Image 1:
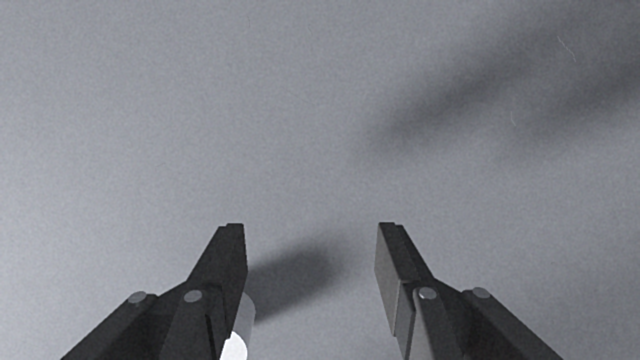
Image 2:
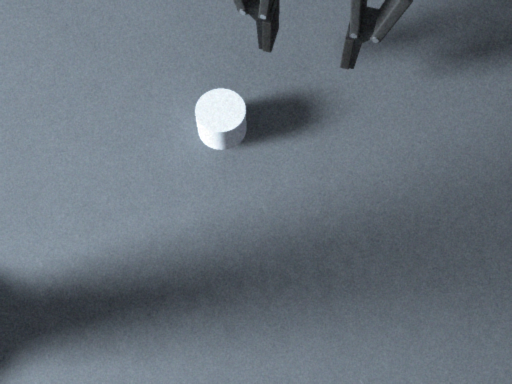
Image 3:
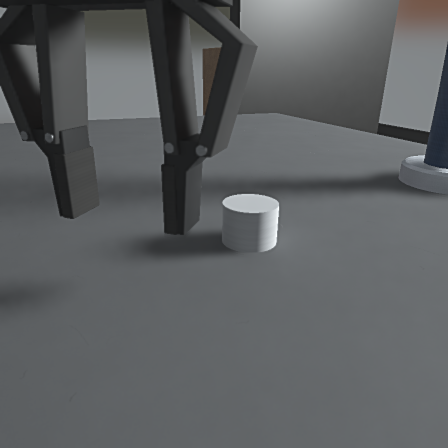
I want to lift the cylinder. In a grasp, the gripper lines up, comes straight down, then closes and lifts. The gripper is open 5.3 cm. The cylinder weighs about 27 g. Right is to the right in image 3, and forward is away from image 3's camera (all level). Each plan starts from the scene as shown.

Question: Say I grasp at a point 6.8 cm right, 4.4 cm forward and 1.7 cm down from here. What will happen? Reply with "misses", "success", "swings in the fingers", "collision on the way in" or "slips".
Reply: success

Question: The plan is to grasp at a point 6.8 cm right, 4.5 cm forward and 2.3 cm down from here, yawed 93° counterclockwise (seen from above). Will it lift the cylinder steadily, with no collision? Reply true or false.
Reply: true

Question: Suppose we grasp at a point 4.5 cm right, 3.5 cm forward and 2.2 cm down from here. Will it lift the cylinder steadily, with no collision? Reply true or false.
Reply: false

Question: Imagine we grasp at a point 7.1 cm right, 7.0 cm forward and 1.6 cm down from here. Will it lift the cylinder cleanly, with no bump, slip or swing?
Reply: No

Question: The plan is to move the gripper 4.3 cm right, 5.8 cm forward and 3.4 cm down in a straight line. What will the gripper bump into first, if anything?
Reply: The cylinder

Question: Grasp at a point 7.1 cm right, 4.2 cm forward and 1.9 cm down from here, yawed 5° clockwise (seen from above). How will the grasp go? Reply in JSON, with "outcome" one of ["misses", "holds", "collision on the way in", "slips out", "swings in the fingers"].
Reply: {"outcome": "holds"}
